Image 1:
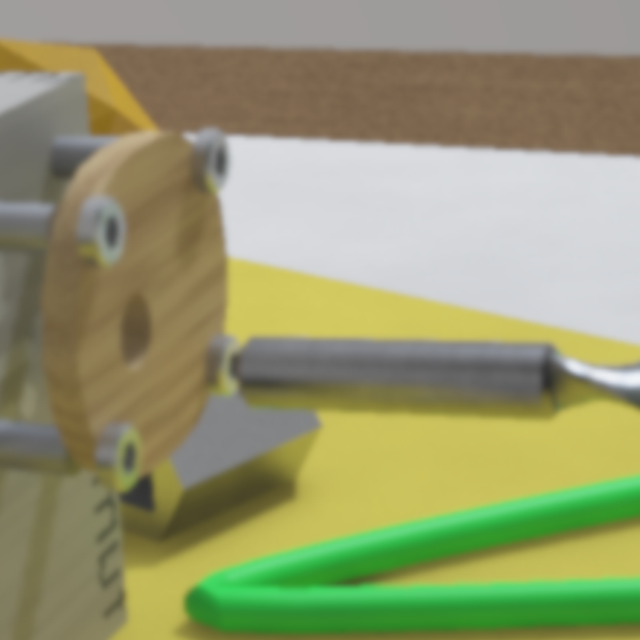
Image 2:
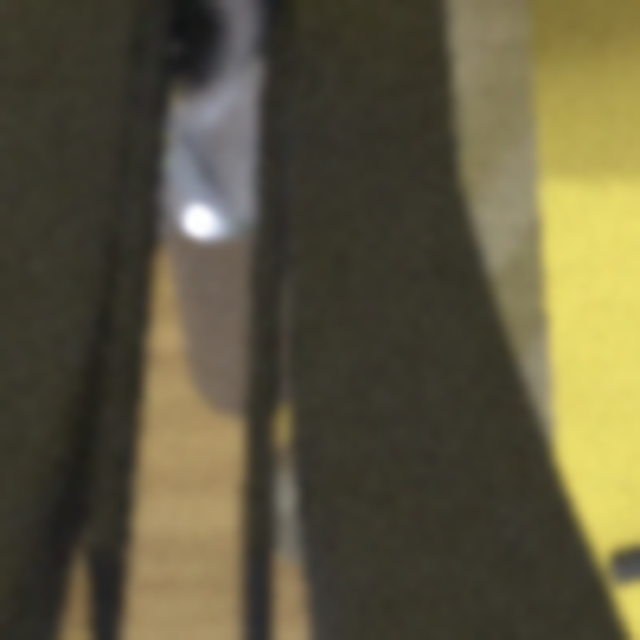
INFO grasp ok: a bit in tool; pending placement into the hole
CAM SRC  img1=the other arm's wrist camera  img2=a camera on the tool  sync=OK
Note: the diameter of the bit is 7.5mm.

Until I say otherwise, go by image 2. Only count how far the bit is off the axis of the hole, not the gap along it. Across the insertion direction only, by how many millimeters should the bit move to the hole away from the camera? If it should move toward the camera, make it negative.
-5 mm

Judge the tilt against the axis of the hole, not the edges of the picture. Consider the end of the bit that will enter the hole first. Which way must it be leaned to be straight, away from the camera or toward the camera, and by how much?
Toward the camera, 3°

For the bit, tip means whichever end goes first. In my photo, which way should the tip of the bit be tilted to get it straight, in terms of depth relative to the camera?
Toward the camera

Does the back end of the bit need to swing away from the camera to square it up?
Yes

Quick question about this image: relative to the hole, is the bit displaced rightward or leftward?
It's displaced leftward.

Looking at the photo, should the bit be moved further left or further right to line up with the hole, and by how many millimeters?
Further right, 4 mm

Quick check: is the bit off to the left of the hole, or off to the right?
It's off to the left.
